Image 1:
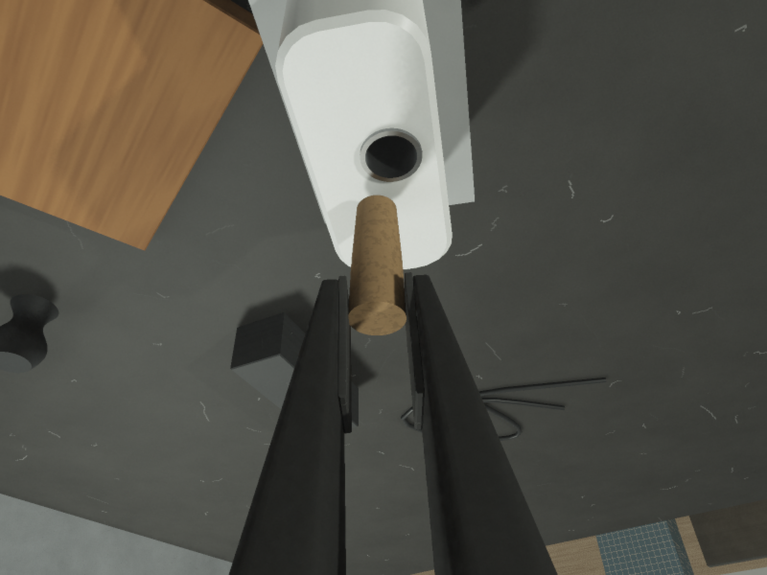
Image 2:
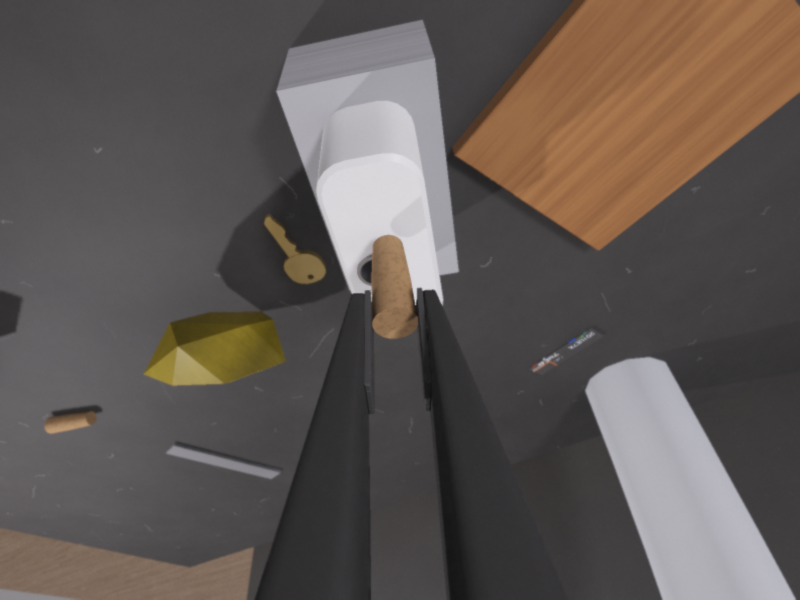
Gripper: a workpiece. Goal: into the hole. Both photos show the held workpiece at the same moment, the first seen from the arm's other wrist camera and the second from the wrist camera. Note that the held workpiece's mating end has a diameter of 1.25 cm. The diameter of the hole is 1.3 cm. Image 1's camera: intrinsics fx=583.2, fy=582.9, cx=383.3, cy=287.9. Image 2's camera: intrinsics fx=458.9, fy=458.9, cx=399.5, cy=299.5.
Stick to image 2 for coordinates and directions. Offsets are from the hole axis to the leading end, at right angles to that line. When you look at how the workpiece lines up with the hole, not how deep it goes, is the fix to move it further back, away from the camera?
Yes
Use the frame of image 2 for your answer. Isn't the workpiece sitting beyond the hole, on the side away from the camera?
No
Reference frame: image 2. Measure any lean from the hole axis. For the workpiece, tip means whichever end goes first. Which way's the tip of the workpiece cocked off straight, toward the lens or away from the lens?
Away
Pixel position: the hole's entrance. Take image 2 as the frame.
(378, 272)
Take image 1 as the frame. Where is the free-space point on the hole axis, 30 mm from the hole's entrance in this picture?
(396, 243)
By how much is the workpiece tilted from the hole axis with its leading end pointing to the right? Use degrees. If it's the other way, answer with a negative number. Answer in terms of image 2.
-1
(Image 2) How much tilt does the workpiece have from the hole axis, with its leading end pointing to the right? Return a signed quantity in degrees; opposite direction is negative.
-1
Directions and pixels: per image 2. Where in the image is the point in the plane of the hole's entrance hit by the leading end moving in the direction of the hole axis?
(387, 241)
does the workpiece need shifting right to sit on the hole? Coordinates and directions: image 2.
no
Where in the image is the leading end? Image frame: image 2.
(387, 247)
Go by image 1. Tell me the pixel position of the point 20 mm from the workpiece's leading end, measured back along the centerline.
(376, 267)
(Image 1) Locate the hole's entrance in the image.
(391, 157)
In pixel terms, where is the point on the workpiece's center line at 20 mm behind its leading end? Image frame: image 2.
(391, 287)
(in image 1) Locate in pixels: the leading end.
(376, 209)
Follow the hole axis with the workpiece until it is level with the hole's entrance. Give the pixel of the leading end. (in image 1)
(376, 201)
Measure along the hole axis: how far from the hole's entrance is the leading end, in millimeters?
3 mm
